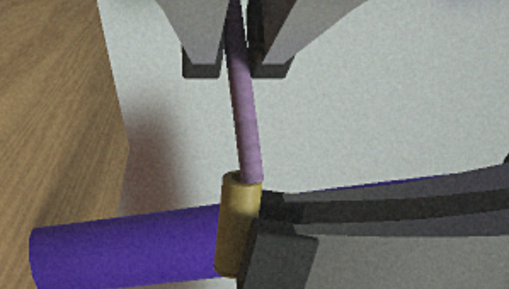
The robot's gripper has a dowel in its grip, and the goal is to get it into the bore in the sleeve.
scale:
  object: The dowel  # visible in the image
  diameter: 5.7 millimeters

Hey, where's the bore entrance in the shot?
(242, 177)
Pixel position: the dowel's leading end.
(252, 181)
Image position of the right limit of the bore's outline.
(254, 178)
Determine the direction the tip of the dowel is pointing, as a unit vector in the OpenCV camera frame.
[0.12, 0.98, -0.14]
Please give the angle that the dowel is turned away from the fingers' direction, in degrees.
72
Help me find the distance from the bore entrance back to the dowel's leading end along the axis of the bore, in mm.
1.0
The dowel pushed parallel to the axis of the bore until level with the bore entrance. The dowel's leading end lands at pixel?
(252, 185)
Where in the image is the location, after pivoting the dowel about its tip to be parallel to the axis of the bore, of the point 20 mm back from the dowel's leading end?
(260, 103)
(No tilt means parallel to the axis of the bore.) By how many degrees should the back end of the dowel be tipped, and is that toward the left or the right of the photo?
13°, toward the right.
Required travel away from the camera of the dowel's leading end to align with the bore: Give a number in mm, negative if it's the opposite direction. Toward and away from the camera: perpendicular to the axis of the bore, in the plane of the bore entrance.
4.7
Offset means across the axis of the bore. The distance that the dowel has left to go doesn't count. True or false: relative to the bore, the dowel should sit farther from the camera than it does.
True
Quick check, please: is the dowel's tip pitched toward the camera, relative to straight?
Yes
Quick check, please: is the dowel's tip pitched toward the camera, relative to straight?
Yes
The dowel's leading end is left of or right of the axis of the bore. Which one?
Right
